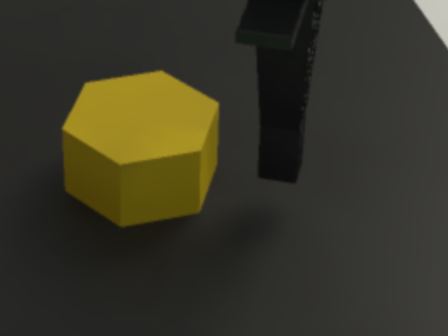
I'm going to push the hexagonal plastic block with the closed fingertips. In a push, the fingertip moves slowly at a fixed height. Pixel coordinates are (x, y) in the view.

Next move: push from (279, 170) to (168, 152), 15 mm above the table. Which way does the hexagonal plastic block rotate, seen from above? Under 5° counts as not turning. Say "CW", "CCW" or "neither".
neither
